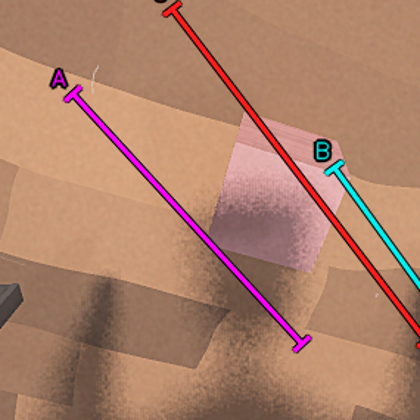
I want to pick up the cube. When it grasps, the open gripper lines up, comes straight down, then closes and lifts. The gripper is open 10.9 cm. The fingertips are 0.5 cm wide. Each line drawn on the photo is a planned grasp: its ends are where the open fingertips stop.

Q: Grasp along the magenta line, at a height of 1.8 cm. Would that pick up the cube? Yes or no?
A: No
